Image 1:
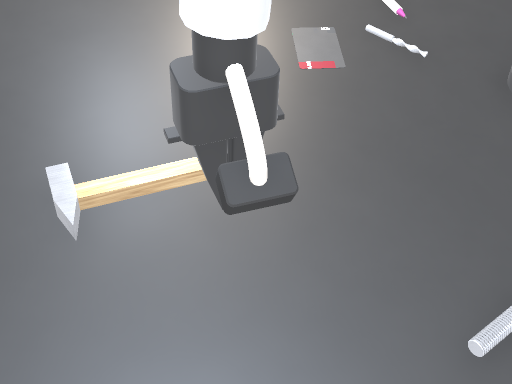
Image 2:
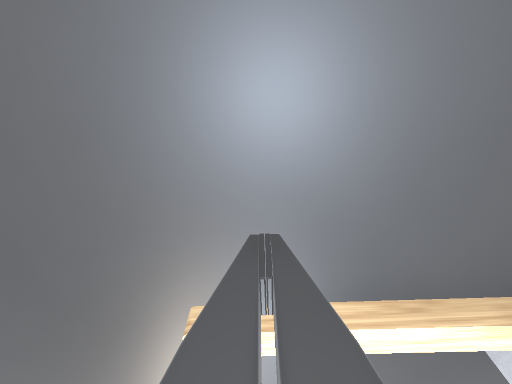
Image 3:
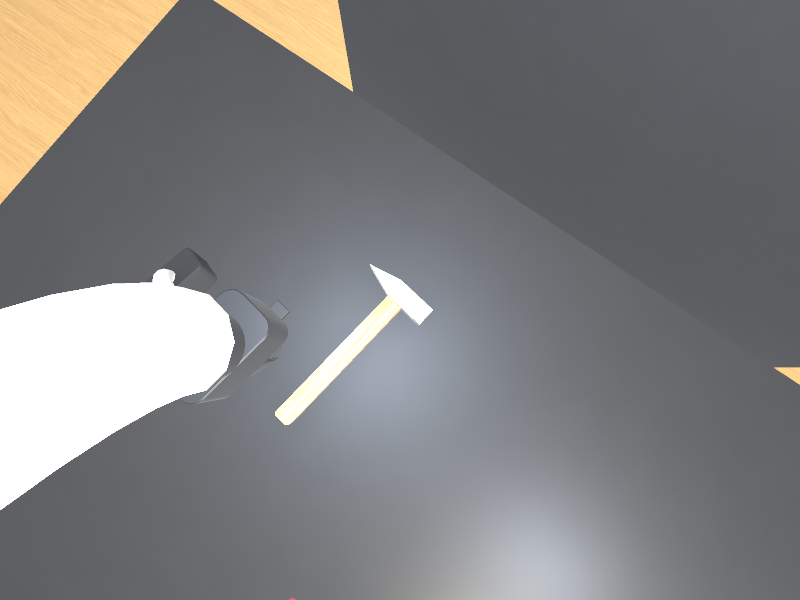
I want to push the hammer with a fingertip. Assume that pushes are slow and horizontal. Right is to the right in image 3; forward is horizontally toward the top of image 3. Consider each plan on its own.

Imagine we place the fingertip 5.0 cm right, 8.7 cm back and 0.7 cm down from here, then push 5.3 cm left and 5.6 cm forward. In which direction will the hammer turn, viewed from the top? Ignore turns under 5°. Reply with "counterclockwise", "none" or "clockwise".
clockwise

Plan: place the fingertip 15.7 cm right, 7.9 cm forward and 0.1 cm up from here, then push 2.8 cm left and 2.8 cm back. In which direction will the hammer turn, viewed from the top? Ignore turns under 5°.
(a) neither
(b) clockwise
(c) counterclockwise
a

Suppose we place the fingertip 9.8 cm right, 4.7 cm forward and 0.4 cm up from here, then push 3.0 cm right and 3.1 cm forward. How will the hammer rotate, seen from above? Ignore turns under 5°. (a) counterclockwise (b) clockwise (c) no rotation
b

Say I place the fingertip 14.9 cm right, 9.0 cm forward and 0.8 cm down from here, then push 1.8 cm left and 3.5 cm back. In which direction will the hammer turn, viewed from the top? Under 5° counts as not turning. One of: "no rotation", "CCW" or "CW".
no rotation

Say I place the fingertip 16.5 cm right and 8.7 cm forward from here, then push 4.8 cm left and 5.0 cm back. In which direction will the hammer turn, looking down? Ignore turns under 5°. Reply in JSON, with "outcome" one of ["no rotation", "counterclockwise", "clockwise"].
{"outcome": "no rotation"}

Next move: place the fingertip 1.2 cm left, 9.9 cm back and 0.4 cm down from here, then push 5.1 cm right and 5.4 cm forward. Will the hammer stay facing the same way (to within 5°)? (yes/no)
yes

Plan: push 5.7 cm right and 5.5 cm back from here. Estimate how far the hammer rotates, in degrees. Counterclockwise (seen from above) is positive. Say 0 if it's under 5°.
18

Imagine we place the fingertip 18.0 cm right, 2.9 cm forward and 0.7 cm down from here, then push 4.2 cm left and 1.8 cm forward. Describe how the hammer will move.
It slides along with almost no turn.

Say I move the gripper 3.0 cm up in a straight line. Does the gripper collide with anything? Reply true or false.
false

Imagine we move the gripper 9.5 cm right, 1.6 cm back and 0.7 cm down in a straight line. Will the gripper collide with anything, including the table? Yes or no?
Yes

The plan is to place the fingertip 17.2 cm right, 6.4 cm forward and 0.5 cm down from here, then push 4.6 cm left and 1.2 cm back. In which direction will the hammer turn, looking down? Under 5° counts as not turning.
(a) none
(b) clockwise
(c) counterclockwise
a
